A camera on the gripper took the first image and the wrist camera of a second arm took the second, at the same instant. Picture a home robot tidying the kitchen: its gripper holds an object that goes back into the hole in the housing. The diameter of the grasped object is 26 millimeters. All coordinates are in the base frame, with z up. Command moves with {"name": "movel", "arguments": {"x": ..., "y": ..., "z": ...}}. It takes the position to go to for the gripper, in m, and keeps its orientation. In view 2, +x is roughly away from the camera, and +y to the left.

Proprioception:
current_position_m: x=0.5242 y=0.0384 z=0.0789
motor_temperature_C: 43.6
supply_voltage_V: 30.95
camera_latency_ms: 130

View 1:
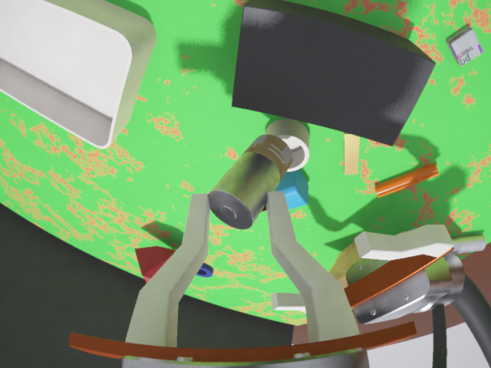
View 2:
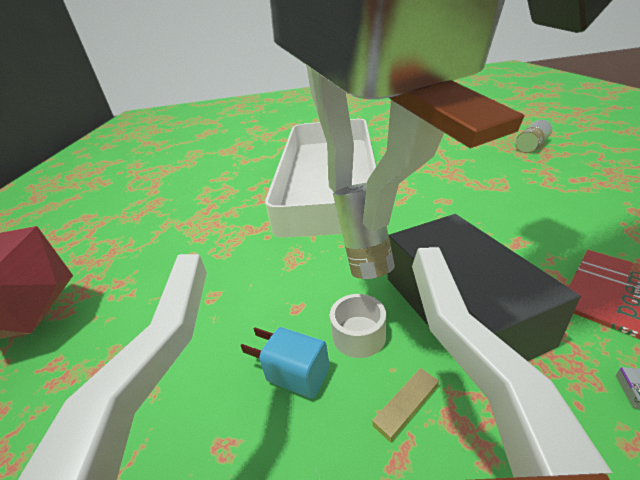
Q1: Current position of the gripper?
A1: x=0.5242 y=0.0384 z=0.0789
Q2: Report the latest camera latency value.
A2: 130 ms
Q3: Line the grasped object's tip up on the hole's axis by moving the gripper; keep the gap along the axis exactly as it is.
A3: {"name": "movel", "arguments": {"x": 0.5083, "y": 0.0484, "z": 0.0789}}
